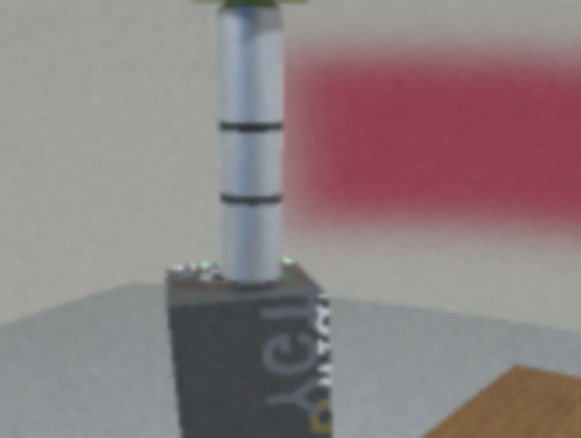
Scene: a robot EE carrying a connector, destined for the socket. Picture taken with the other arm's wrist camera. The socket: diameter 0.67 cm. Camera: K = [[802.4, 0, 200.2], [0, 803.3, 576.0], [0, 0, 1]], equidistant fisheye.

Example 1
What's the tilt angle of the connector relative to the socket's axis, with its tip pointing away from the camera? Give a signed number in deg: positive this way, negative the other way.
+4.9

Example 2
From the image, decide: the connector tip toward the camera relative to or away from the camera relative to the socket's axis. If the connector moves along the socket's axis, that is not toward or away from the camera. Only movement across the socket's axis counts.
Toward
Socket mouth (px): [237, 274]
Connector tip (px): [251, 282]
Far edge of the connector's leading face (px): [250, 277]
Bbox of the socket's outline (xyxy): [208, 269, 266, 280]
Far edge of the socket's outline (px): [237, 270]
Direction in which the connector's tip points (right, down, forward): [0.02, 0.80, 0.60]
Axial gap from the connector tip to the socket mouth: 0.4 mm
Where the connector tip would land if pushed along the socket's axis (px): [251, 286]
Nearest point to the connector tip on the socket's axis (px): [237, 271]
